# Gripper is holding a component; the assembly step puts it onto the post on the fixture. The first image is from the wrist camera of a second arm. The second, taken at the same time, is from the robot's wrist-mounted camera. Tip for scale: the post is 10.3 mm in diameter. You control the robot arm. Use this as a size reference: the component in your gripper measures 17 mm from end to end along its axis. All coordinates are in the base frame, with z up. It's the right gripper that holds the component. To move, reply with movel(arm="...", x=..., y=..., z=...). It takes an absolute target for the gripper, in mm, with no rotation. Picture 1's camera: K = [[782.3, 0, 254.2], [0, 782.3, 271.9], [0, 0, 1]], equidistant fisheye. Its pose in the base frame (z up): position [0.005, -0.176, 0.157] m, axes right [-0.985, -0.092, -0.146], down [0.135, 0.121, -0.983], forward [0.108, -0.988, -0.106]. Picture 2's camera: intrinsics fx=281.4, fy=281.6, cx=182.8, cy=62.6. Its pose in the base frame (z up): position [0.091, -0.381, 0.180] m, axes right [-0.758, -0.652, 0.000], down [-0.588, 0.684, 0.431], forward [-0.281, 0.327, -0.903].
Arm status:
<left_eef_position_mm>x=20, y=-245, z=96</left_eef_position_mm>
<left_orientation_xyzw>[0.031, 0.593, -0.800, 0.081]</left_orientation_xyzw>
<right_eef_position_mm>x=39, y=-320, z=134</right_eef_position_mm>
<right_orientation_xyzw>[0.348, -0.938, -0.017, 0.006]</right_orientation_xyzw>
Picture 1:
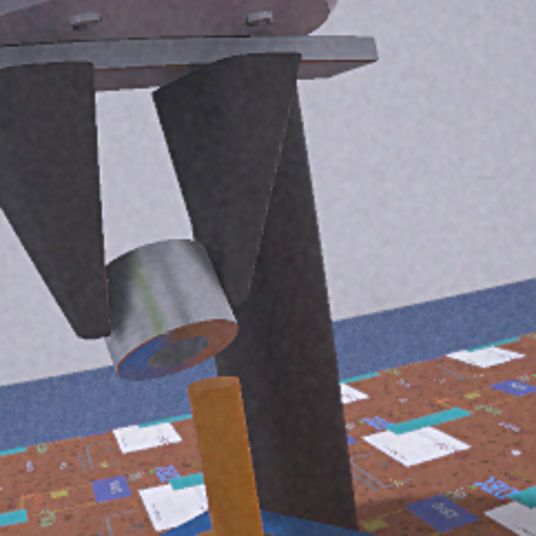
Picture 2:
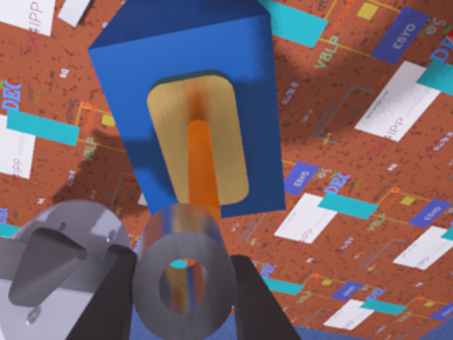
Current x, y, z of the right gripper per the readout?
x=39, y=-320, z=134
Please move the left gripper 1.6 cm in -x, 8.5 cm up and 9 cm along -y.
movel(arm="left", x=4, y=-335, z=181)
